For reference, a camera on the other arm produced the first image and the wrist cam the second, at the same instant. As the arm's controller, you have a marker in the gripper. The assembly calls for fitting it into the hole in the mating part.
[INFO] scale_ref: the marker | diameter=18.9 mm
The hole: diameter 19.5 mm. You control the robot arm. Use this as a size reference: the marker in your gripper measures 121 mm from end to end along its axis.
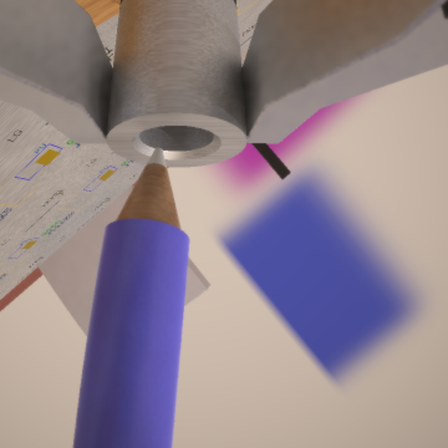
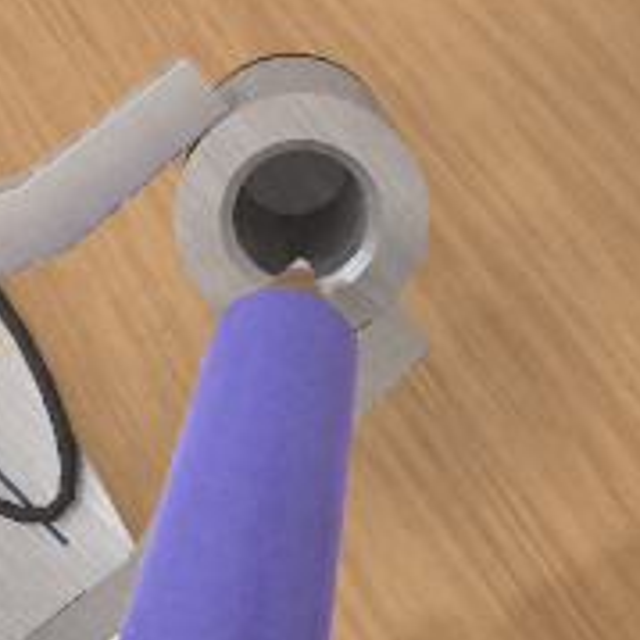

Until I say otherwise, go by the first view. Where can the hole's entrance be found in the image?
(176, 144)
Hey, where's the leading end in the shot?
(158, 149)
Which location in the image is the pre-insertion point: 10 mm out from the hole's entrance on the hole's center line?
(176, 181)
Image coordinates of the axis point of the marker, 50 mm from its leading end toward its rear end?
(132, 357)
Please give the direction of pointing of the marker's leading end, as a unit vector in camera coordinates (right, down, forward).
[0.08, -0.85, 0.52]
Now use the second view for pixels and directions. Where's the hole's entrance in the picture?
(301, 220)
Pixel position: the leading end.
(301, 264)
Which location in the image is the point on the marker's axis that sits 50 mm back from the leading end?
(257, 487)
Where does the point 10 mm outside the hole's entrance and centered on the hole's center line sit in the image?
(304, 238)
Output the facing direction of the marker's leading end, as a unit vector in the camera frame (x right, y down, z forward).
[0.13, -0.42, 0.90]
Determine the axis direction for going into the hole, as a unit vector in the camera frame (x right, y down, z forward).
[0.00, -0.22, 0.98]
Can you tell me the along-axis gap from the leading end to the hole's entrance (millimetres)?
3.0 mm
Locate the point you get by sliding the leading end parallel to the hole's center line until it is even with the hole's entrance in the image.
(300, 258)
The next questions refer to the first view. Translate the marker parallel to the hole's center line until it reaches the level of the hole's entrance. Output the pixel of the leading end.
(159, 138)
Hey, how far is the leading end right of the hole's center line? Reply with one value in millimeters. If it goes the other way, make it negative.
-4.5
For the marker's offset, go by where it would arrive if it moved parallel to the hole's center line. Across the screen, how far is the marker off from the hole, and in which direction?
4.5 mm to the left
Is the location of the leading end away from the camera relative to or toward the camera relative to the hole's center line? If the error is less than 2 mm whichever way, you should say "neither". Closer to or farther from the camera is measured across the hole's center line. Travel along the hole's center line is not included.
toward
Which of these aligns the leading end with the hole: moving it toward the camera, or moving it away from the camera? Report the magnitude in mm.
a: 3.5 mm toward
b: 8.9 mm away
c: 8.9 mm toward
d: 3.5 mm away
d
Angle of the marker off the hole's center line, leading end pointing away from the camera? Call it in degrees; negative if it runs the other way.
+13
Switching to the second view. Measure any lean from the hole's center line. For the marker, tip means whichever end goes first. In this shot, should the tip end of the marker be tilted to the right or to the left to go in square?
It should be tilted to the left.
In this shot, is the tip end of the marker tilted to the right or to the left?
It's tilted to the right.
